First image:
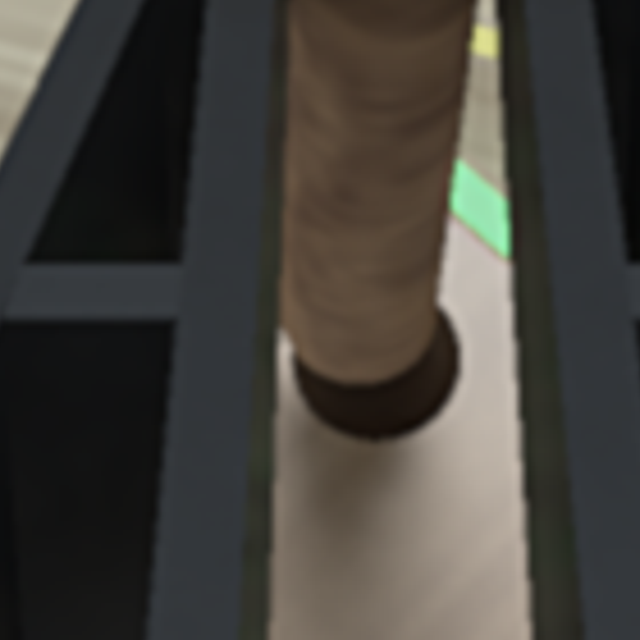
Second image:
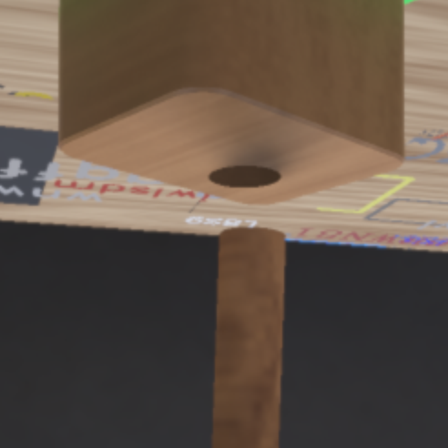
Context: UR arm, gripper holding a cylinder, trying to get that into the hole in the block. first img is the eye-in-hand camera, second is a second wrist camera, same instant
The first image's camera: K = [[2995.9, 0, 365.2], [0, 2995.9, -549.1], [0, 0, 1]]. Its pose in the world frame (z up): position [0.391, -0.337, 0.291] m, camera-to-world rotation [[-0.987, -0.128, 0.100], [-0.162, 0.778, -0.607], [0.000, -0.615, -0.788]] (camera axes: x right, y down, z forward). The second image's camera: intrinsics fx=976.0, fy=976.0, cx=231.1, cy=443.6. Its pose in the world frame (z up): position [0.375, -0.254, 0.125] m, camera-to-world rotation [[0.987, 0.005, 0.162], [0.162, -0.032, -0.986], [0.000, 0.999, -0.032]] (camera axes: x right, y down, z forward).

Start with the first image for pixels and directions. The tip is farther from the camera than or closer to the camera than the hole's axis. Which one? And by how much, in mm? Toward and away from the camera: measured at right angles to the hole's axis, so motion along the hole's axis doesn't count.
0.0 mm
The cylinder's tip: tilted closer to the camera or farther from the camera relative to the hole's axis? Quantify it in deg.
0°
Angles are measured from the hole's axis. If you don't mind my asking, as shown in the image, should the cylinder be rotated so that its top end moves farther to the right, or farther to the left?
Its top end should move 2° farther to the left.
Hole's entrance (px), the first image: (376, 357)
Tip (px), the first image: (358, 304)
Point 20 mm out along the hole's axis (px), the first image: (377, 248)
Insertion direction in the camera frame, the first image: [0.00, 0.62, 0.79]
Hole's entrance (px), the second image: (244, 177)
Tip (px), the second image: (252, 235)
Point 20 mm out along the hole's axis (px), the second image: (244, 291)
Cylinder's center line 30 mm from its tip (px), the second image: (246, 407)
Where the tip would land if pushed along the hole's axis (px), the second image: (252, 177)
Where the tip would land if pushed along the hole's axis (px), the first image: (358, 358)
